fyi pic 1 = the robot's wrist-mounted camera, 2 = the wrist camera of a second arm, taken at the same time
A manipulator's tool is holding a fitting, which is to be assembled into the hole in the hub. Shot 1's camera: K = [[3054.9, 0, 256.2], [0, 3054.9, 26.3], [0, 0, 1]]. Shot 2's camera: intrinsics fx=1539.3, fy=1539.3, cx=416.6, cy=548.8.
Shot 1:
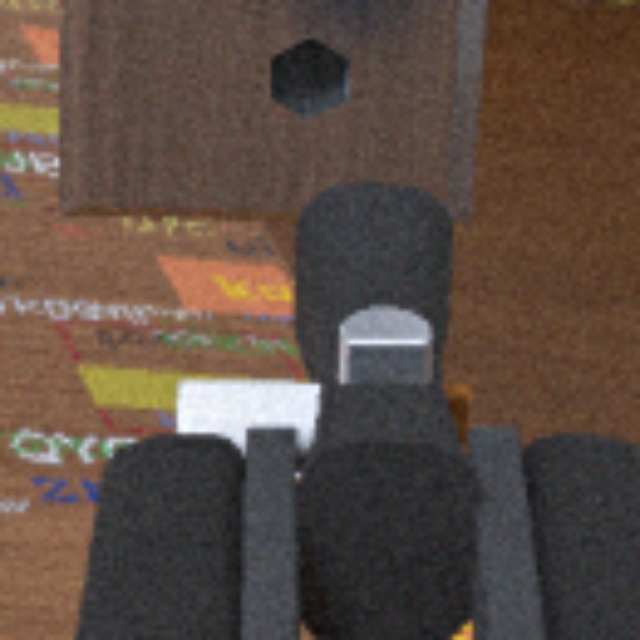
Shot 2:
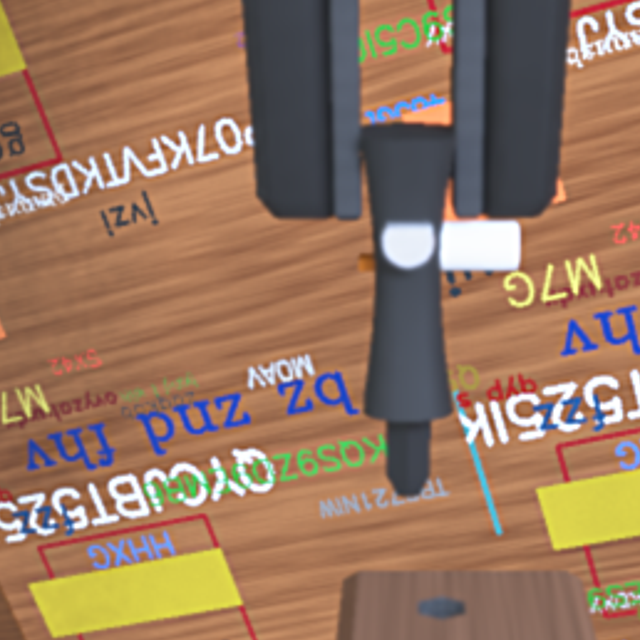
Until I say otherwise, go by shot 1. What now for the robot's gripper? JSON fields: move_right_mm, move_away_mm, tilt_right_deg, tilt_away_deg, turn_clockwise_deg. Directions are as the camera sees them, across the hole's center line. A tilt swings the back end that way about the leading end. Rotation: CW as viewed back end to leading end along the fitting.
{"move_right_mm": -3.1, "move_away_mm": -2.0, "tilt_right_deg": 0, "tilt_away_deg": 0, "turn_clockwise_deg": 1}
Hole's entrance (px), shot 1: (309, 79)
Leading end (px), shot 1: (368, 198)
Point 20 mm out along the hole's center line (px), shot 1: (312, 244)
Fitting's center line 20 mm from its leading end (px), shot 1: (378, 388)
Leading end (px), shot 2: (408, 493)
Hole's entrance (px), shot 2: (441, 607)
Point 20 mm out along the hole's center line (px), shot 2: (443, 413)
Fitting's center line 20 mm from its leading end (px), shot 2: (407, 287)
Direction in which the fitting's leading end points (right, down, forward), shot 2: [0.00, 0.92, 0.39]
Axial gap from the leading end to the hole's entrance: 11.4 mm
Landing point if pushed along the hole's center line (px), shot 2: (408, 600)
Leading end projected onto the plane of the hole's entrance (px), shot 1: (363, 107)
